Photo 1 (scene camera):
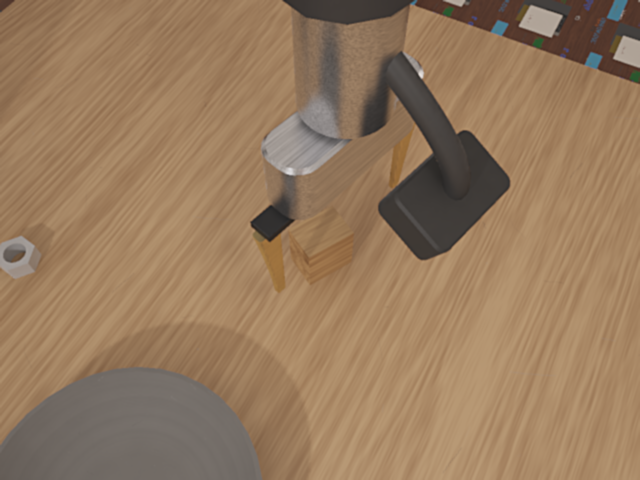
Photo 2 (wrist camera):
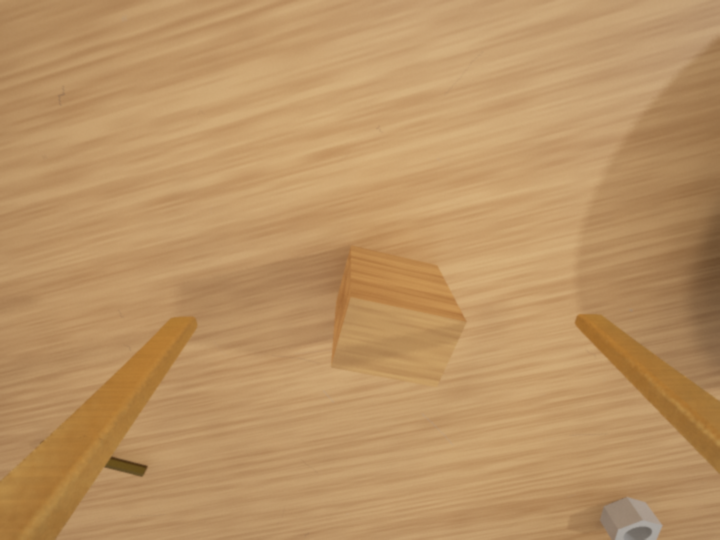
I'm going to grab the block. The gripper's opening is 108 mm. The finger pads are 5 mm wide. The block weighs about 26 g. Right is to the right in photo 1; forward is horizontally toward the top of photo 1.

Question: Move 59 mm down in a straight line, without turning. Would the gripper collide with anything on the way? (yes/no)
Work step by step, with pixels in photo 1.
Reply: Path of the gripper's tip: (339, 234) to (337, 274)
Height above the table: 49 mm to -11 mm
After 49 mm, a finger hits the table at (288, 316).
Answer: yes
